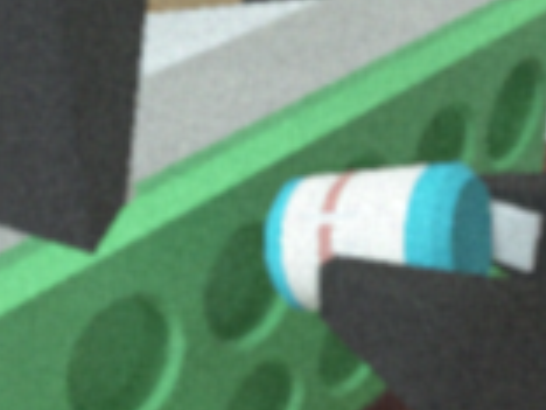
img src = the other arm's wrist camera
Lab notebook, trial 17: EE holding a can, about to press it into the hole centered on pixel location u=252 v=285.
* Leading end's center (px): (294, 246)
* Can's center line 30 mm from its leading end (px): (469, 238)
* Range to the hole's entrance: 16.3 cm
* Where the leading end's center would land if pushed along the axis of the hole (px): (238, 224)
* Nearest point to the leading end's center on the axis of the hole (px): (305, 308)
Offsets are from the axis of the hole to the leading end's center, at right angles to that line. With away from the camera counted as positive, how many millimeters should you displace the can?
10.3 mm
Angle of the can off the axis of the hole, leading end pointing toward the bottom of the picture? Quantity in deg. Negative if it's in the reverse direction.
+20
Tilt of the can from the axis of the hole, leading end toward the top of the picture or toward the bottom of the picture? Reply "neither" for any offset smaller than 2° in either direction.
Down
